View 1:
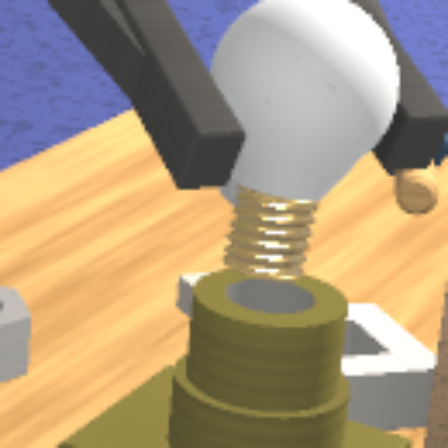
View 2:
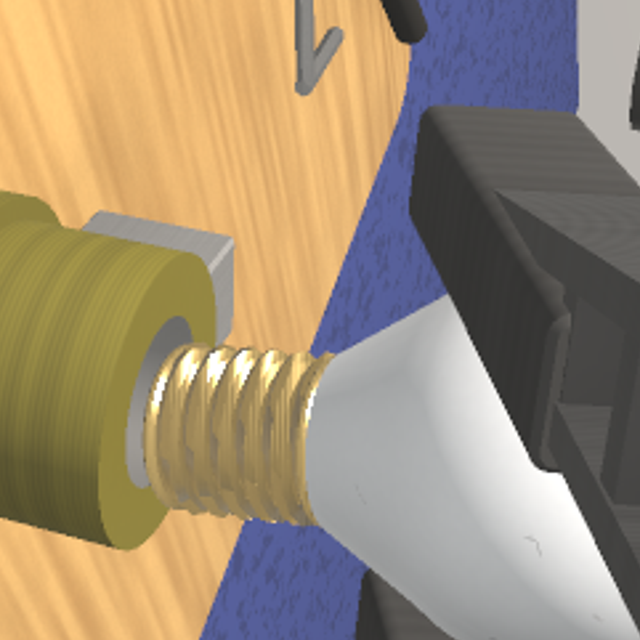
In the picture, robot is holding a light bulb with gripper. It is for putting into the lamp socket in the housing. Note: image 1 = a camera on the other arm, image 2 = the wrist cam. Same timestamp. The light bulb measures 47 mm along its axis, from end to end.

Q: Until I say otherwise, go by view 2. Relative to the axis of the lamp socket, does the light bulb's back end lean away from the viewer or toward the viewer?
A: toward
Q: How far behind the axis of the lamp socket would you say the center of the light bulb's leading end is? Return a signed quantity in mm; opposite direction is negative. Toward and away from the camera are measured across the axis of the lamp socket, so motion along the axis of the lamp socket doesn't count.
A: -3
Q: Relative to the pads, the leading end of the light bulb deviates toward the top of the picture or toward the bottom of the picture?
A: down
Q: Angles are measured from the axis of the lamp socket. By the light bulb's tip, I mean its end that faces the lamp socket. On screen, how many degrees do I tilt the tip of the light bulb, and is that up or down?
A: 7°, up
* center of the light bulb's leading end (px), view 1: (261, 270)
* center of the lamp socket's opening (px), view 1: (270, 295)
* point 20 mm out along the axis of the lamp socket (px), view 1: (282, 182)
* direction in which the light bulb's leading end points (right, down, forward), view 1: [-0.18, 0.96, 0.20]
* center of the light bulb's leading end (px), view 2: (179, 426)
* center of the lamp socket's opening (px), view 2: (161, 402)
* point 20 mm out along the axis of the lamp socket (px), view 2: (393, 456)
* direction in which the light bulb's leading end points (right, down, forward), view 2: [-0.88, -0.06, 0.47]
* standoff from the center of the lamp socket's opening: 3 mm
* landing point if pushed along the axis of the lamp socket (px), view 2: (144, 417)
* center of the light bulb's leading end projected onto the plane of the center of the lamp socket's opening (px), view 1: (259, 287)
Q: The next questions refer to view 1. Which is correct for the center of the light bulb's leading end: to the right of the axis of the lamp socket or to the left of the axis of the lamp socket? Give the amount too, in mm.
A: 2 mm left
